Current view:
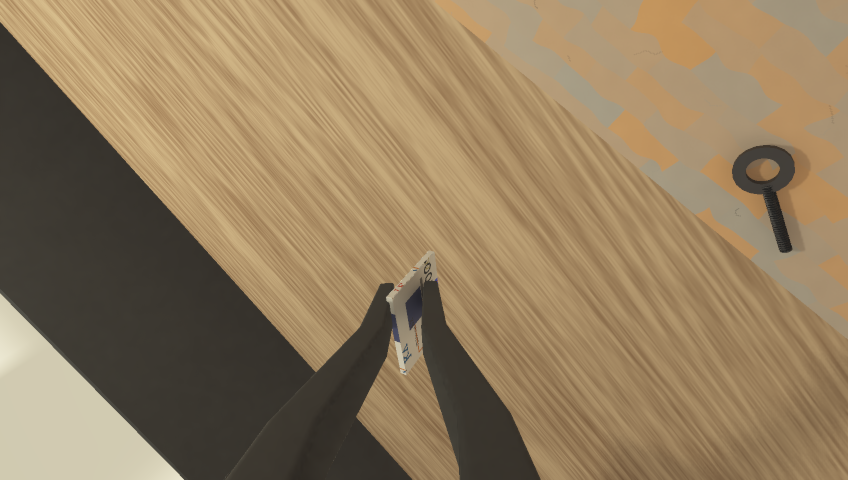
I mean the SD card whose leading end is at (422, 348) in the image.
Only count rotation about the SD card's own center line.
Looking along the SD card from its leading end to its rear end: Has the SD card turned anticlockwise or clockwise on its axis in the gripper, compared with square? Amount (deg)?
anticlockwise, 30°
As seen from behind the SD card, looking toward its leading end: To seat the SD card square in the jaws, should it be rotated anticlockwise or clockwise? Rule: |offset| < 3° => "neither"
anticlockwise
